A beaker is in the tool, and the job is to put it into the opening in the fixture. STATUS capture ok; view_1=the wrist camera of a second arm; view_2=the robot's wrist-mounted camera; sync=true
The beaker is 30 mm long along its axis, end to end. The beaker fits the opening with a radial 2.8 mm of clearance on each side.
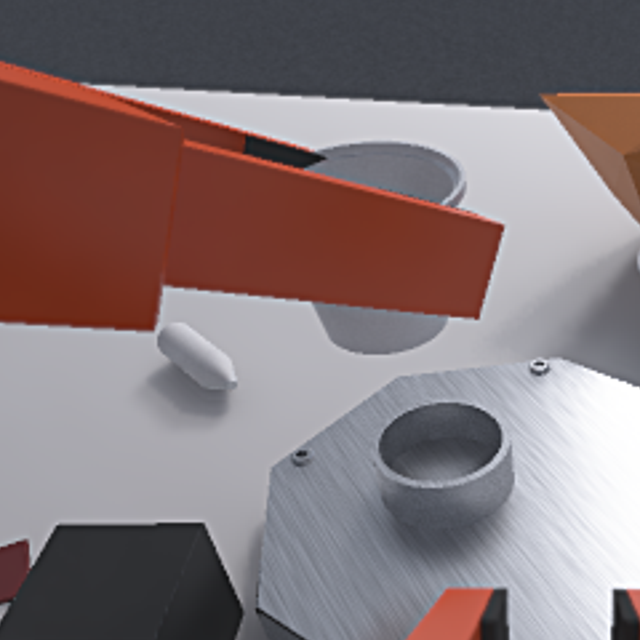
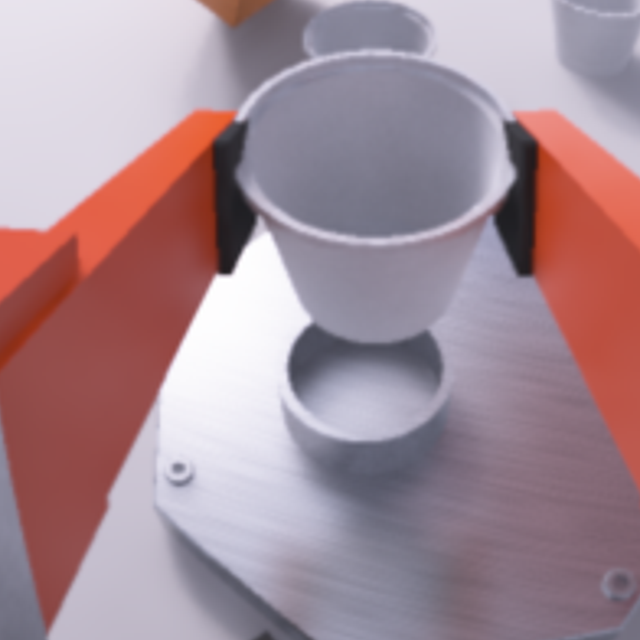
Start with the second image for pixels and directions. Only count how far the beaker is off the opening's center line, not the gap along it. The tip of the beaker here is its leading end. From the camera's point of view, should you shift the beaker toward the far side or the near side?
The far side
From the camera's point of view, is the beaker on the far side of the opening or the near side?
The near side
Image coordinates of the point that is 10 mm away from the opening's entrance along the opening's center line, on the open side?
[364, 336]
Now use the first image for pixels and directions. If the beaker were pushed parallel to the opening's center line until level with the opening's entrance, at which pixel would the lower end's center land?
[415, 465]
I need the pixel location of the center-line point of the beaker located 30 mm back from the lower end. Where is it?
[360, 183]
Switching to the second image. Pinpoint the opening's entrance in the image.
[364, 365]
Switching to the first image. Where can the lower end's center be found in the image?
[387, 320]
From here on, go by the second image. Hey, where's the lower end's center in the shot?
[375, 276]
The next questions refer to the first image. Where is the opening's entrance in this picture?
[440, 440]
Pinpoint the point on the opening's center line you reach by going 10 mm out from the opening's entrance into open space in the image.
[435, 409]
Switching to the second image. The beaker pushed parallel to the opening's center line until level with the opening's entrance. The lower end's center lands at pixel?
[375, 409]
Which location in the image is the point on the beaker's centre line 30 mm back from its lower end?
[375, 136]
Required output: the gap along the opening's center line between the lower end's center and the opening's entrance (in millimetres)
41.7 mm
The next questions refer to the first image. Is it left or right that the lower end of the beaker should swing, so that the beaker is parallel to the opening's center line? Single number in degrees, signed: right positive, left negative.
0.0
